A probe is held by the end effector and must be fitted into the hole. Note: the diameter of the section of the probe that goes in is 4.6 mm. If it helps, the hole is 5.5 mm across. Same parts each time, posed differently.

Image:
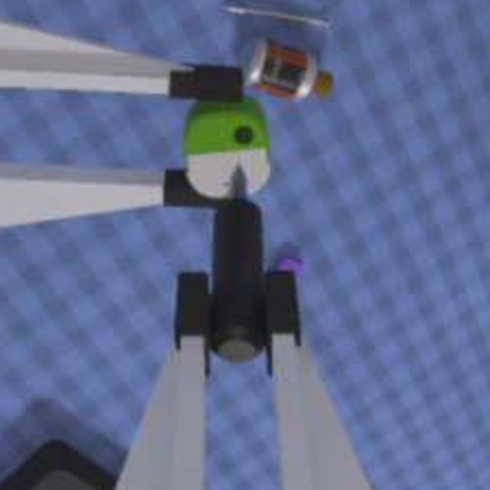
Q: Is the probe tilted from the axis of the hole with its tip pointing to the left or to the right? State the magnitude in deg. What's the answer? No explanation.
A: 2 degrees right
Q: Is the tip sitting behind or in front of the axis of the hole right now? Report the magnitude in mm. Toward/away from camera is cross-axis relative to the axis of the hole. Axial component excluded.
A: 5.2 mm behind
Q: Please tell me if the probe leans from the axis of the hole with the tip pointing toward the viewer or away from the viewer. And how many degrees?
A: 17 degrees toward
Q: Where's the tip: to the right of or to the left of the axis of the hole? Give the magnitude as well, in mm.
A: 1.6 mm left
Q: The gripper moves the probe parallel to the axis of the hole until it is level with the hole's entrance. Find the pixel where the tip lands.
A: (238, 154)

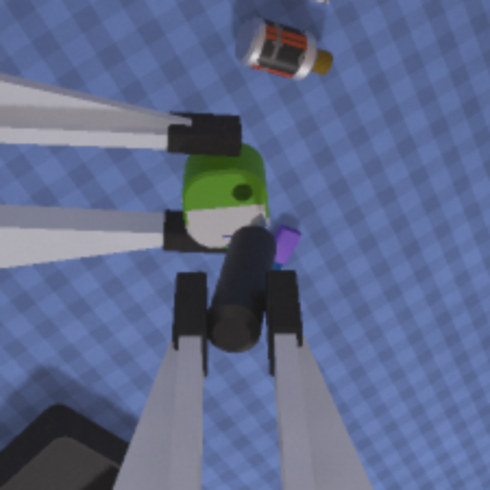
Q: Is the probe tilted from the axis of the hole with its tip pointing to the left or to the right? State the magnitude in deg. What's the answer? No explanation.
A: 7 degrees right
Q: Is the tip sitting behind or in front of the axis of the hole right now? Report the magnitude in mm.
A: 6.7 mm behind
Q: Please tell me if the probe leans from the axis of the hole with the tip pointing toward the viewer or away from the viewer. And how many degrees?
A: 10 degrees away
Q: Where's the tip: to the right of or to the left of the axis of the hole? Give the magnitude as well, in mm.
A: 4.7 mm right
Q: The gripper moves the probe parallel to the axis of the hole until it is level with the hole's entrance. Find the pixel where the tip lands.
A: (261, 213)

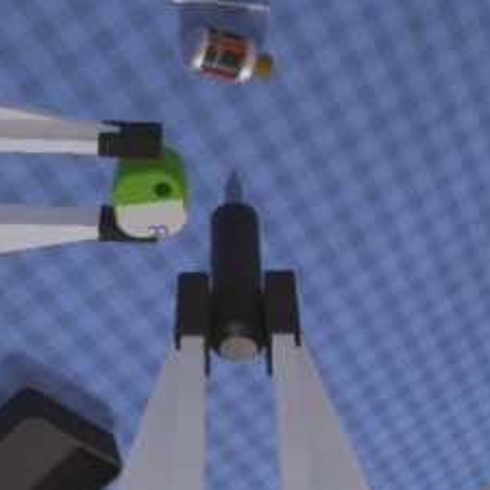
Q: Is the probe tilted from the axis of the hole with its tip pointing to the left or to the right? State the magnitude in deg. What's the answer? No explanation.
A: 1 degree right
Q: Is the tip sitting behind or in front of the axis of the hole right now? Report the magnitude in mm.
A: 25.0 mm in front
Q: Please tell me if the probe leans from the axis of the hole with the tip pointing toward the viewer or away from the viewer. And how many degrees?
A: 6 degrees toward
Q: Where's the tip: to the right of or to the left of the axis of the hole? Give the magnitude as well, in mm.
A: 19.8 mm right
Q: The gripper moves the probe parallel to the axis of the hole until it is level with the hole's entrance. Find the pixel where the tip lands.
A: (229, 117)

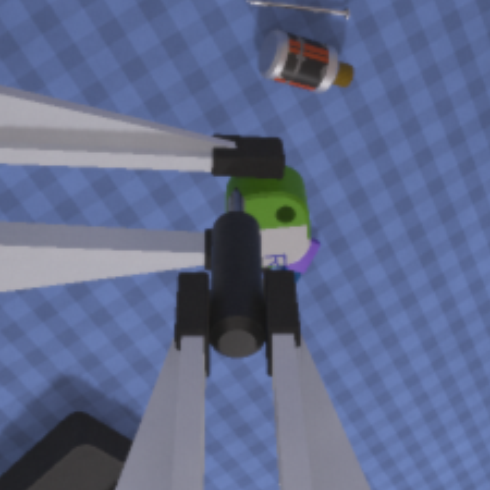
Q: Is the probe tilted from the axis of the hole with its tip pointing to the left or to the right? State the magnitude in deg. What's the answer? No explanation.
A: 0 degrees
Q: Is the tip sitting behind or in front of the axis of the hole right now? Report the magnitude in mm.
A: 9.5 mm in front
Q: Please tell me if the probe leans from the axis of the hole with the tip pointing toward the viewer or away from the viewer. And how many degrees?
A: 0 degrees
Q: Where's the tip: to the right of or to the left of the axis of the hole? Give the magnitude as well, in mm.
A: 12.7 mm left
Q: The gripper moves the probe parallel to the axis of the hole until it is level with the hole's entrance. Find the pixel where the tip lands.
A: (236, 187)

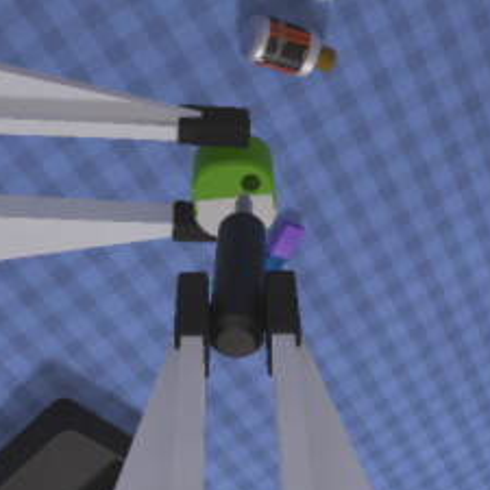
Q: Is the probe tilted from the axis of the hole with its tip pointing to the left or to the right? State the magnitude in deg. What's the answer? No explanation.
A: 3 degrees right
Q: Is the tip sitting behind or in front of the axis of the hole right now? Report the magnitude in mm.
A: 1.1 mm in front
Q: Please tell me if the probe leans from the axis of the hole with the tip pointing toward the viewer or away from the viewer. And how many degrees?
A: 1 degree away
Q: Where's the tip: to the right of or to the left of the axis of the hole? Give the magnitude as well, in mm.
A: 1.8 mm left
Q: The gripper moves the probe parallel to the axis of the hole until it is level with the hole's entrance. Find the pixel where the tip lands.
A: (244, 179)

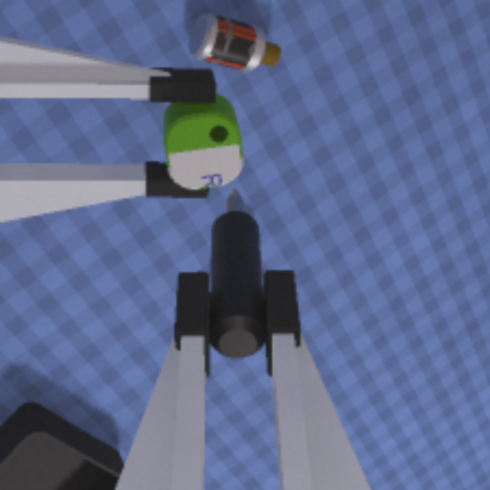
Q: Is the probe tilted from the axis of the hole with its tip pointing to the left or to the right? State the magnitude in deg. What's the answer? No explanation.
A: 5 degrees right
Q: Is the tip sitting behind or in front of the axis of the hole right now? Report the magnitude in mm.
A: 2.9 mm behind
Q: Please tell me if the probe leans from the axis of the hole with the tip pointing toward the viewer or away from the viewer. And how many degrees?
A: 2 degrees toward
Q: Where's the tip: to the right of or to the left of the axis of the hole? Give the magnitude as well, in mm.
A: 1.4 mm right
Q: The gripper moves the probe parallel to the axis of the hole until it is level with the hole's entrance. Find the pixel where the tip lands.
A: (225, 141)
